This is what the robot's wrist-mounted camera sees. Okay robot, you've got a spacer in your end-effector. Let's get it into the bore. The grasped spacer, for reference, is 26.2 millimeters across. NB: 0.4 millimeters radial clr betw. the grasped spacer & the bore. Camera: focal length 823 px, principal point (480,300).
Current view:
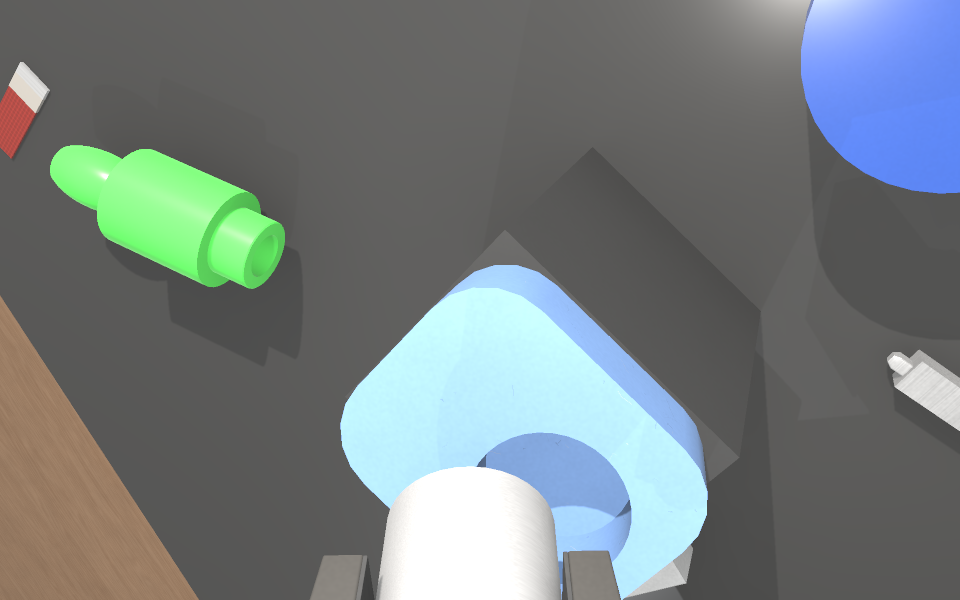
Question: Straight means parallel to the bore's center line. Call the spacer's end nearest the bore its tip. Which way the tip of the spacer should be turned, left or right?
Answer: It should be turned to the right.

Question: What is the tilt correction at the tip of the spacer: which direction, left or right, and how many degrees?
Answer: Right, 16°

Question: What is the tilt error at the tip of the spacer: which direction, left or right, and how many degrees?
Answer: Left, 16°

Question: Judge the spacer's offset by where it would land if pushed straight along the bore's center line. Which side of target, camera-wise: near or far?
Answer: Far.

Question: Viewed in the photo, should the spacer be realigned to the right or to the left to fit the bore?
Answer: Right

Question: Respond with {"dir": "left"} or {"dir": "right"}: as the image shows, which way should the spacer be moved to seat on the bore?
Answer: {"dir": "right"}

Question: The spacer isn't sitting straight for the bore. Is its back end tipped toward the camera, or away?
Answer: Away

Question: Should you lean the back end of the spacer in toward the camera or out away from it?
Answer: toward

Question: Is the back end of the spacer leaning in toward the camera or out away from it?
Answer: away
